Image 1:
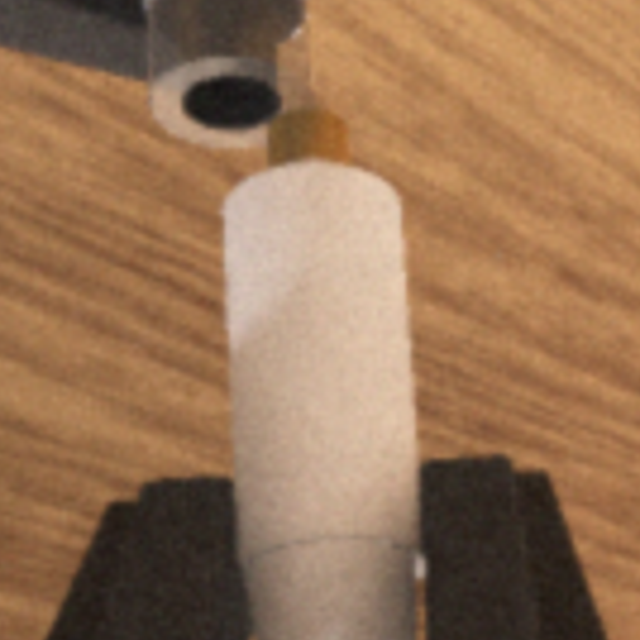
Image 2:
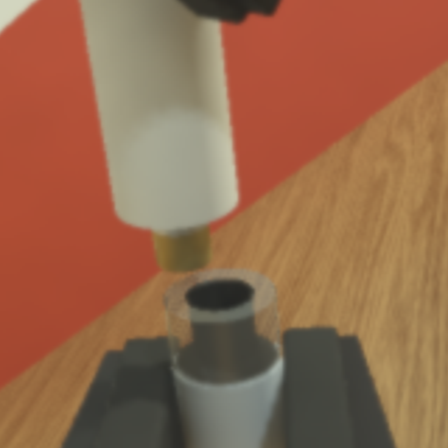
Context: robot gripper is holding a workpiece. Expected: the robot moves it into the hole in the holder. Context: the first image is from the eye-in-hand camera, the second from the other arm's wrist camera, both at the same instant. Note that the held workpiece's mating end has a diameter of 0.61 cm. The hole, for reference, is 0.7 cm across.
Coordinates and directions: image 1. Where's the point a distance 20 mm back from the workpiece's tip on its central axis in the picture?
(321, 374)
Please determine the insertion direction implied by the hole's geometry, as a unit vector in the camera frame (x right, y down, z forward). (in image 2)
[0.04, 0.82, 0.57]
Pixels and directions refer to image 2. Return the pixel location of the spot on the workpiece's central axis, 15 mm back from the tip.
(166, 128)
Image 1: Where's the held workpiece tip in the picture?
(307, 129)
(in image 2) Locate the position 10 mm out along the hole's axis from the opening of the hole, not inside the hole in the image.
(209, 208)
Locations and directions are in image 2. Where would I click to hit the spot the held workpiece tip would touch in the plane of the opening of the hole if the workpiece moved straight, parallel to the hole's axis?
(187, 278)
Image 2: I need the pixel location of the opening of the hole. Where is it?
(219, 294)
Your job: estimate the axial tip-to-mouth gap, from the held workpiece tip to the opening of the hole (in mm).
2.2
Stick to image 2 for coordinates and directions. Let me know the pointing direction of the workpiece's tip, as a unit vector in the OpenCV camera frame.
[0.04, 0.83, 0.56]
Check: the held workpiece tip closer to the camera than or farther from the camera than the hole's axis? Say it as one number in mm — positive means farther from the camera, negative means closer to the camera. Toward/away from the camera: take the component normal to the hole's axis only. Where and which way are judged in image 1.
0.1
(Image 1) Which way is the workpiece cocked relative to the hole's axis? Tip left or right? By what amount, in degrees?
0°
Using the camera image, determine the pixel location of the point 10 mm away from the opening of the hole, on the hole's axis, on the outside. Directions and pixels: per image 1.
(236, 223)
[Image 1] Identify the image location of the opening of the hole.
(231, 103)
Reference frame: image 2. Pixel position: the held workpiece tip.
(185, 260)
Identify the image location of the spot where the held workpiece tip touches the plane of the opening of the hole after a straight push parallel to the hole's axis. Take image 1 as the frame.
(306, 103)
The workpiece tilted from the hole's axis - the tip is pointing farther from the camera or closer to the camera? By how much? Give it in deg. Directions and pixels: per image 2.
0°
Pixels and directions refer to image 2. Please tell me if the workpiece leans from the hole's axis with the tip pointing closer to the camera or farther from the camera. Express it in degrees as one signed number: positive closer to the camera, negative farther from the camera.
0
